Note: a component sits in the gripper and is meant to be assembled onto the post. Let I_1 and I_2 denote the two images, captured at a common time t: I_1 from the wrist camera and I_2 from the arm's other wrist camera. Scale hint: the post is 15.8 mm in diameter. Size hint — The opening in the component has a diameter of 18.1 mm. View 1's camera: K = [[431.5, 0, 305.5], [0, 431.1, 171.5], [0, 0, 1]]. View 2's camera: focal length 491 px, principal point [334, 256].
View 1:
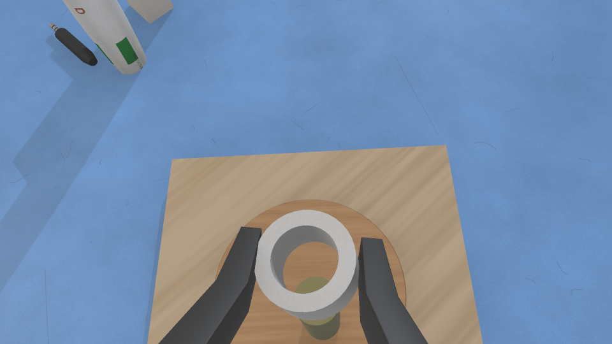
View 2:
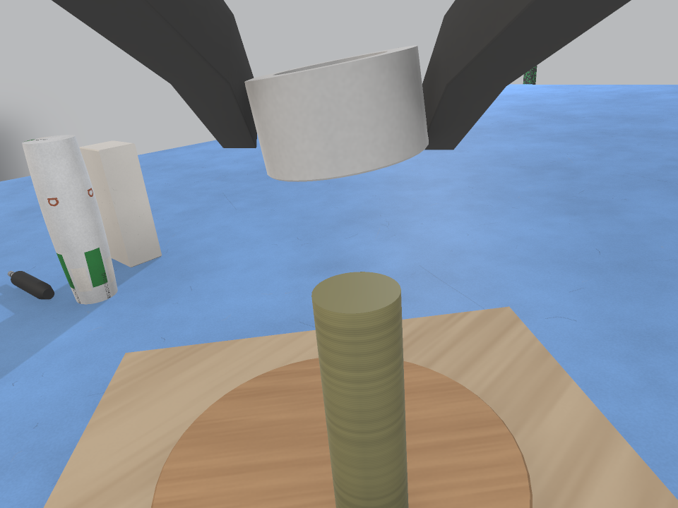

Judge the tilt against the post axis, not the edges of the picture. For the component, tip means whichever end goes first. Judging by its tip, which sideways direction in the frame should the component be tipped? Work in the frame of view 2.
Left
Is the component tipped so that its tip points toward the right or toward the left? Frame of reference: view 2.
Its tip points toward the right.
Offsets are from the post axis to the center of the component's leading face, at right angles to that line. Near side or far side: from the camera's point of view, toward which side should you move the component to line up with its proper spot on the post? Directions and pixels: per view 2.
Near side
